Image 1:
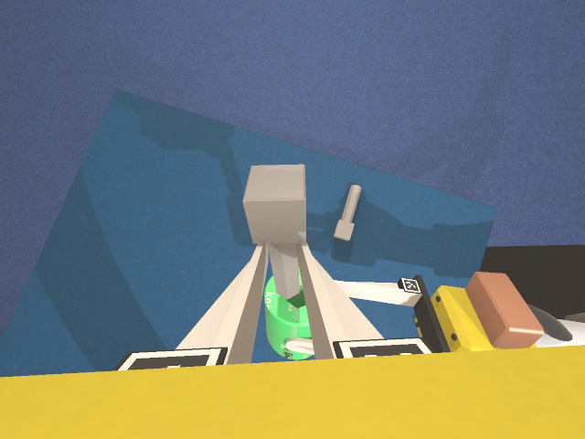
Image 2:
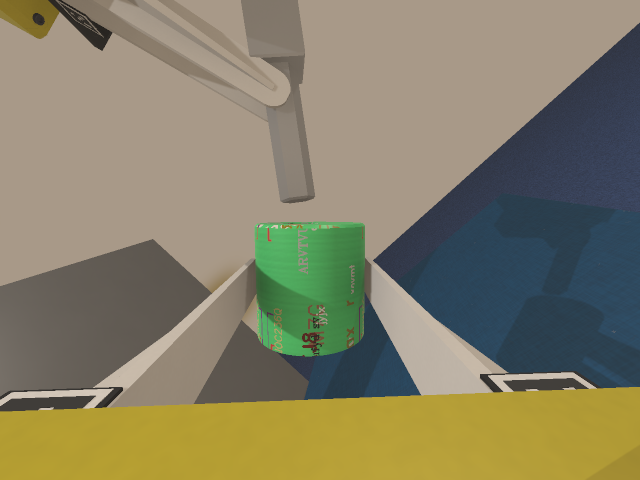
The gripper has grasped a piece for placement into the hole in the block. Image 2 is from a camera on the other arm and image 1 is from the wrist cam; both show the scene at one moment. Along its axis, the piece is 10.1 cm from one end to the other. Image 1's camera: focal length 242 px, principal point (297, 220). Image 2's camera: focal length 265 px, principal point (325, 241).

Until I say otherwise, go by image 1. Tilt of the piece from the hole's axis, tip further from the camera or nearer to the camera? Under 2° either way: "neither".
further
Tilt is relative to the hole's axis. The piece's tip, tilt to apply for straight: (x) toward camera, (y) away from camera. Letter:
x
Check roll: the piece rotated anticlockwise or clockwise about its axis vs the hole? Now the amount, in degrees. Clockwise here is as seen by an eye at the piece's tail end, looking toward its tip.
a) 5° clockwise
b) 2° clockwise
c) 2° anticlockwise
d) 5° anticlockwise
d
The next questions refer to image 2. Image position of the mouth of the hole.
(302, 223)
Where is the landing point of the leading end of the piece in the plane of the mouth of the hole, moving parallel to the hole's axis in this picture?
(298, 222)
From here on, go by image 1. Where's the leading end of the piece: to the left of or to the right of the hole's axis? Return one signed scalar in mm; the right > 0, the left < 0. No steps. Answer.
-8.8
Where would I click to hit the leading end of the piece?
(288, 288)
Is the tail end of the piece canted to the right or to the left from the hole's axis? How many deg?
4° left
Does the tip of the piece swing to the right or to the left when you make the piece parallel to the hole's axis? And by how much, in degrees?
4° left
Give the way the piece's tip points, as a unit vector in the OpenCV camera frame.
[0.03, 0.70, 0.72]
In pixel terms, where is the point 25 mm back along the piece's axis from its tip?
(286, 270)
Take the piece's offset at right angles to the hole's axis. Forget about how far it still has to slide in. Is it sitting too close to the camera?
Yes
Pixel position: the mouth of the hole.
(298, 296)
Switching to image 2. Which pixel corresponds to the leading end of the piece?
(298, 200)
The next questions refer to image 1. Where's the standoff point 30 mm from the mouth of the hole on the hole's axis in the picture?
(301, 271)
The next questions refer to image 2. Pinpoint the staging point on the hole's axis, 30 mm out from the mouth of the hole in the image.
(301, 165)
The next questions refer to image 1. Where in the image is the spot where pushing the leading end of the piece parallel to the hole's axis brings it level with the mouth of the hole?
(287, 297)
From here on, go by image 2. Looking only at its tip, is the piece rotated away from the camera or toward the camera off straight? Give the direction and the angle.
Toward the camera, 4°
